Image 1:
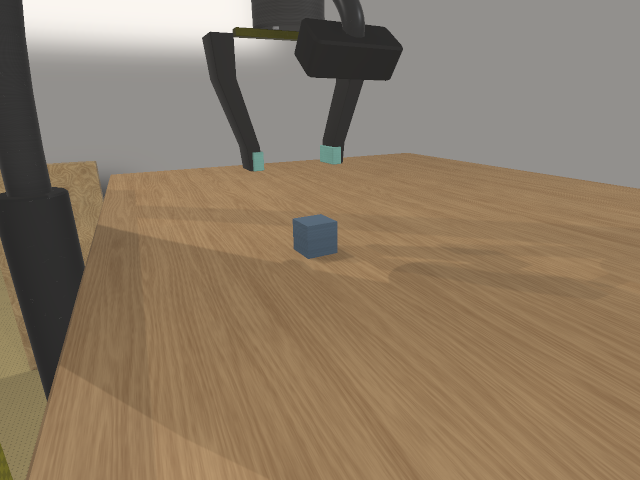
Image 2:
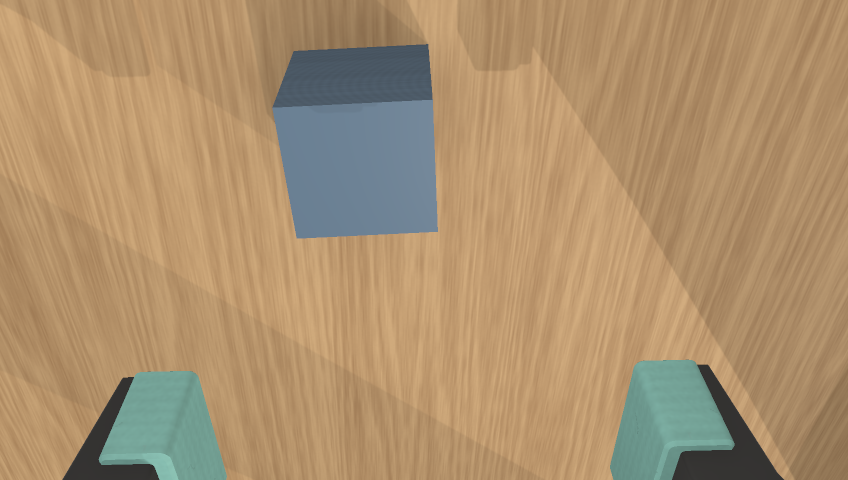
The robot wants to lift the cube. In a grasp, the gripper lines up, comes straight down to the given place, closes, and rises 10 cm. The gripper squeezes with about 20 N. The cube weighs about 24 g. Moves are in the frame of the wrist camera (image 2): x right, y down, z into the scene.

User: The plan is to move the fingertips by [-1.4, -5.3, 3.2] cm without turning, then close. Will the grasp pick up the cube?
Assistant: Yes.

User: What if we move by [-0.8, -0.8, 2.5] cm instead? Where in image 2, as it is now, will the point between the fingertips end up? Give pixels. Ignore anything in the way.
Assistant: [380, 346]
